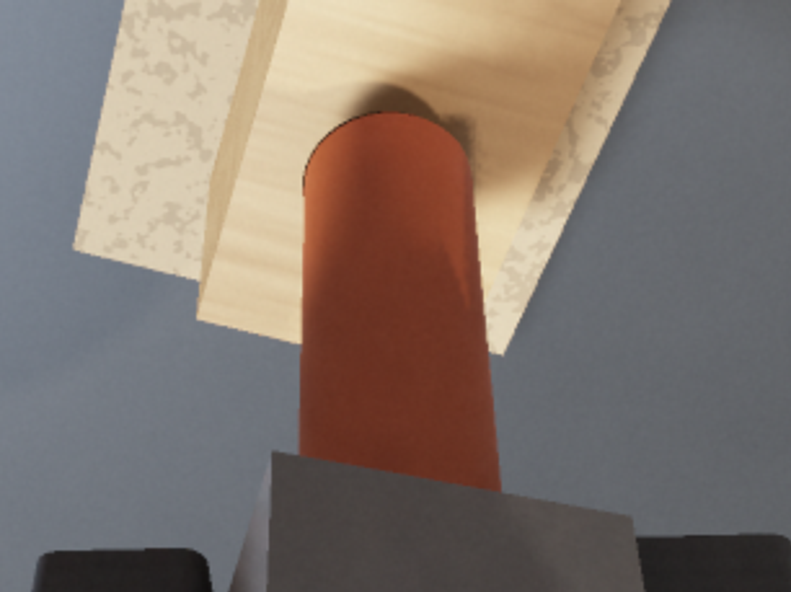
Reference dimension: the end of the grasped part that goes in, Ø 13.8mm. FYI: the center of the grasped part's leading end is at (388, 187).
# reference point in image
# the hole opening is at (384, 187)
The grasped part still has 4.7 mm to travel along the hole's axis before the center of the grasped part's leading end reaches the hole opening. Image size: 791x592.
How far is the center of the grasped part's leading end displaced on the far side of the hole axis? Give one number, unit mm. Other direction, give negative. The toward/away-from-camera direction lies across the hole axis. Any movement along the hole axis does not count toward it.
-3
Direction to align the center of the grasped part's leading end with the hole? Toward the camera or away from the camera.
Away
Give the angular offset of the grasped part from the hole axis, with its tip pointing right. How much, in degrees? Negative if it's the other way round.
0
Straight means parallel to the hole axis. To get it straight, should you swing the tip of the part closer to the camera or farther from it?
farther
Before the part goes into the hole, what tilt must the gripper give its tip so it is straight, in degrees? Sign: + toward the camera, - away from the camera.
-3°
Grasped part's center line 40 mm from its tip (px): (400, 546)
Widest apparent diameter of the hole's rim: 165 px
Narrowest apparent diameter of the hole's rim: 145 px
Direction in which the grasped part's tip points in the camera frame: [0.02, -0.77, 0.64]
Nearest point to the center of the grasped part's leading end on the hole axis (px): (386, 217)
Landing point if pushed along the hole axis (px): (386, 156)
